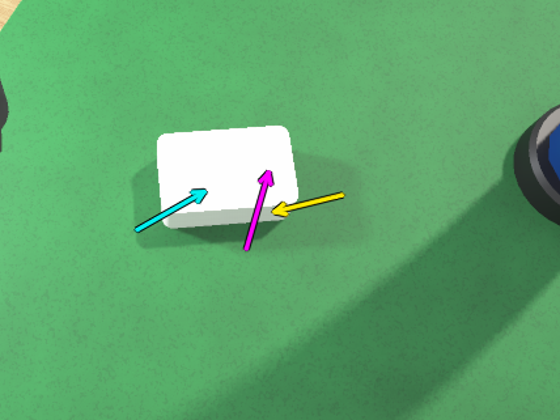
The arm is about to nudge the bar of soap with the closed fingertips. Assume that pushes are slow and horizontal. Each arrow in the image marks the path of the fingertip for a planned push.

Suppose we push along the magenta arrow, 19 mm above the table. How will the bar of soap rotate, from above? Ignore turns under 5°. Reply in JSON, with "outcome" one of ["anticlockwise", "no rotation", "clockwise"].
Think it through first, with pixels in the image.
The push goes from (246, 248) to (268, 172).
In the image, it goes mostly up.
The center of mass is at (224, 177). Projected to the push's height, it's at (225, 173).
The push's line passes right of the center of mass.
Pushing up, right of the center of mass, turns it counterclockwise.
Answer: {"outcome": "anticlockwise"}
